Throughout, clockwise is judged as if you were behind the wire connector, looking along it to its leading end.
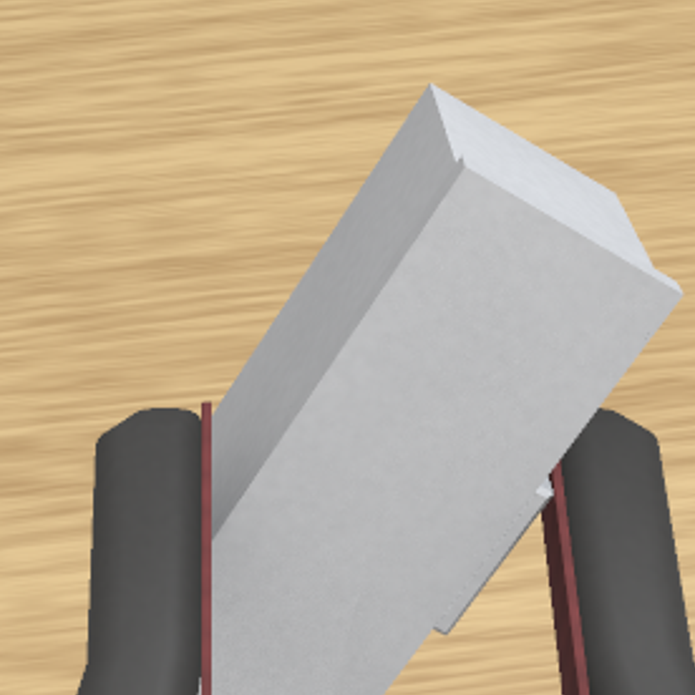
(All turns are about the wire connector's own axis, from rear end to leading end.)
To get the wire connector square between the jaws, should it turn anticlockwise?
yes
